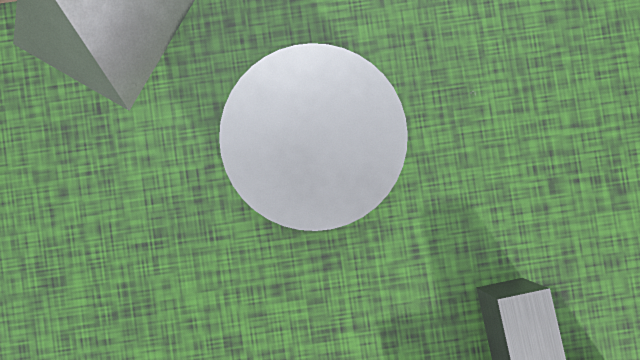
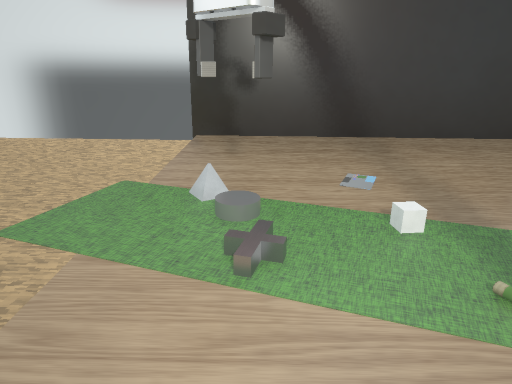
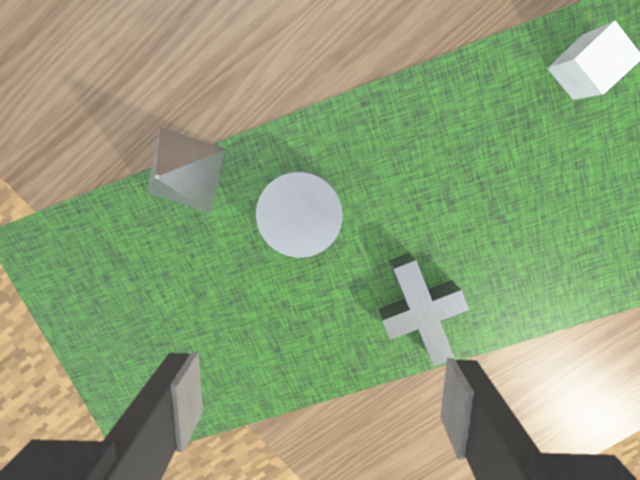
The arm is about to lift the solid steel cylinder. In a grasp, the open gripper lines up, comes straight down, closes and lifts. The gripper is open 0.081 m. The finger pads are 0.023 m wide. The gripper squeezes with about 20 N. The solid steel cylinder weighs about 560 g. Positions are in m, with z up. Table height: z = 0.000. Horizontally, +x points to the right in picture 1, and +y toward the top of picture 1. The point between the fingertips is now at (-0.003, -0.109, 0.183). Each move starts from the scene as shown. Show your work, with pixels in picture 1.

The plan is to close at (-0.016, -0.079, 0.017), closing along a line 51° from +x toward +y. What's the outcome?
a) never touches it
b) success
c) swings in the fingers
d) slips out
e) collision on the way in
Open fingertips: (236, 227) and (384, 49)
Their height above the table: 0.017 m
Way in: clear.
The fingers overlap it by 0.006 m from their tips.
Width at the pads: 0.063 m
Once gripped, the pads press on it head-on.
Weight: about 560 g
Center of mass: (313, 140), 0.001 m horizontally from the middle of where it's gripped
The pads can hold that.
Answer: b

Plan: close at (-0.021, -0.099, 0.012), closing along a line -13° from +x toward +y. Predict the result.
Open fingertips: (188, 171) and (408, 221)
Their height above the table: 0.012 m
Way in: clear.
The fingers overlap it by 0.011 m from their tips.
Width at the pads: 0.060 m
Once gripped, the pads press on it about 20° from head-on.
Weight: about 560 g
Center of mass: (313, 140), 0.021 m horizontally from the middle of where it's gripped
The pads can hold that.
Answer: It's held firmly, and lifts cleanly.

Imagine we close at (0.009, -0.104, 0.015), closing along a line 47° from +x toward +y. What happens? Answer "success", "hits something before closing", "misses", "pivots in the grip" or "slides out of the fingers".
Open fingertips: (303, 296) and (459, 125)
Their height above the table: 0.015 m
Way in: clear.
The fingers overlap it by 0.007 m from their tips.
They meet a corner or a slope.
That's too steep for friction to hold.
Answer: slides out of the fingers

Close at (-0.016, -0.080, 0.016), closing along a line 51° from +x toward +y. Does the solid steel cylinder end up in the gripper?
Open fingertips: (238, 230) and (384, 54)
Their height above the table: 0.016 m
Way in: clear.
The fingers overlap it by 0.007 m from their tips.
Width at the pads: 0.063 m
Once gripped, the pads press on it head-on.
Weight: about 560 g
Center of mass: (313, 140), 0.000 m horizontally from the middle of where it's gripped
The pads can hold that.
Answer: Yes

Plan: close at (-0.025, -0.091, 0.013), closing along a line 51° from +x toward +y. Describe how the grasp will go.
Open fingertips: (212, 262) and (357, 87)
Their height above the table: 0.013 m
Way in: a finger hits the solid steel cylinder at (337, 56).
Answer: A finger hits the solid steel cylinder on the way in.
